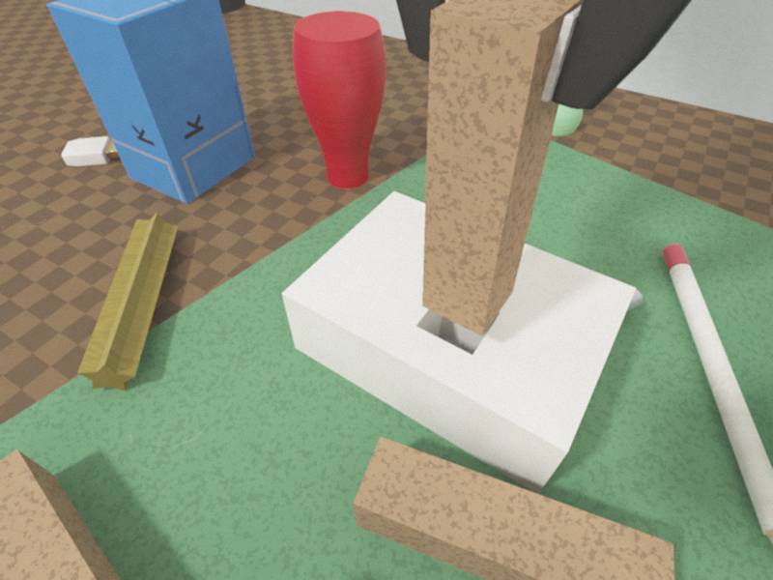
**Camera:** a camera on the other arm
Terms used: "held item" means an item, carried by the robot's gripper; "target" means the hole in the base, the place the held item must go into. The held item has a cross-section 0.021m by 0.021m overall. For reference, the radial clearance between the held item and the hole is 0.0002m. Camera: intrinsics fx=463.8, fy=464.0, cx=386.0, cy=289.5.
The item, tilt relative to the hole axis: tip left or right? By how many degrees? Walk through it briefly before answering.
Tip at (467, 299)
50 mm back along its center line: (487, 161)
If it were straight, that would be at (495, 160)
The difference has a component of 8.3 px left
At about 4.28 px/mm, that's 8.3 / 4.28 = 1.9 mm
Its rear end leans asin(1.9 / 50) = 2° that way, so its tip points right
Final answer: Right, 2 degrees
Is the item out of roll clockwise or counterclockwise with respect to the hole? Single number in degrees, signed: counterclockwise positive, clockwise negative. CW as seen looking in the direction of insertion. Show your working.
Across its tip, its midline runs from (439, 285) to (497, 313)
Matched to the hole, that would run from (438, 286) to (498, 312)
So it's rolled about 2° clockwise
Final answer: -2
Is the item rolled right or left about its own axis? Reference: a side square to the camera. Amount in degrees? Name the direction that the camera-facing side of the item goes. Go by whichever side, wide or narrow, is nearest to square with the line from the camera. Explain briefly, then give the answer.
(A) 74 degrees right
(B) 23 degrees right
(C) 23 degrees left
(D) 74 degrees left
Across its tip, its midline runs from (439, 285) to (497, 313)
Square to the camera, that would run from (435, 294) to (501, 303)
So it's rolled about 23° left
Final answer: C
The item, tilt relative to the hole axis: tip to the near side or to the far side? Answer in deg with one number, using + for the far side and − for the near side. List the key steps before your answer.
Tip at (467, 299)
50 mm back along its center line: (487, 161)
If it were straight, that would be at (495, 160)
The difference has a component of 1.2 px to the near side
At about 2.31 px/mm, that's 1.2 / 2.31 = 0.5 mm
Its rear end leans asin(0.5 / 50) = 1° that way, so its tip points to the far side
Final answer: 1
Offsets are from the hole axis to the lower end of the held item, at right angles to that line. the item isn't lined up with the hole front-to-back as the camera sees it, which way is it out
forward, toward the camera
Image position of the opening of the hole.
(458, 319)
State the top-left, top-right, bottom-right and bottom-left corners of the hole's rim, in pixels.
(446, 287), (500, 312), (472, 355), (415, 325)
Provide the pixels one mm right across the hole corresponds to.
3.0
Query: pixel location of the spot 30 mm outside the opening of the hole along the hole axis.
(470, 254)
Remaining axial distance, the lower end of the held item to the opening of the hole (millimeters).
12.4 mm
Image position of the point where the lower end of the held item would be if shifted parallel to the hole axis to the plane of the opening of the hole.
(462, 323)
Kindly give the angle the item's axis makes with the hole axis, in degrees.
2 degrees
